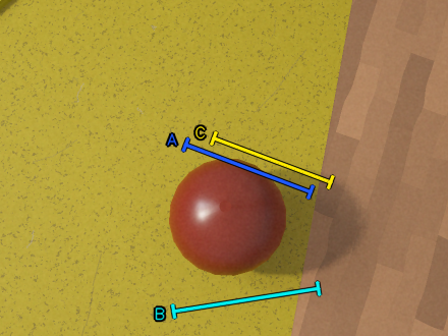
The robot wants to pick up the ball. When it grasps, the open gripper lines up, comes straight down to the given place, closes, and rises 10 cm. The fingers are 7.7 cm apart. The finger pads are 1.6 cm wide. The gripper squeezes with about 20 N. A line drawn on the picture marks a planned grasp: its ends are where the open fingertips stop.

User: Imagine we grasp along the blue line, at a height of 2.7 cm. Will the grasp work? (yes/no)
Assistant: no
